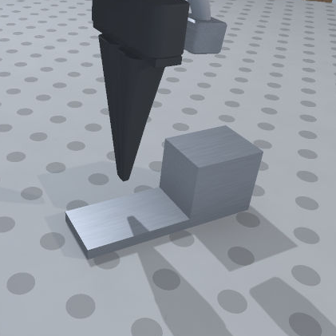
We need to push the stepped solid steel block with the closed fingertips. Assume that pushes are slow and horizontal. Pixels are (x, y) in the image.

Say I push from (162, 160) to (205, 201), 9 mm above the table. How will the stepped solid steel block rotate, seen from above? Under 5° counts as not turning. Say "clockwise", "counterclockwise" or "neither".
clockwise
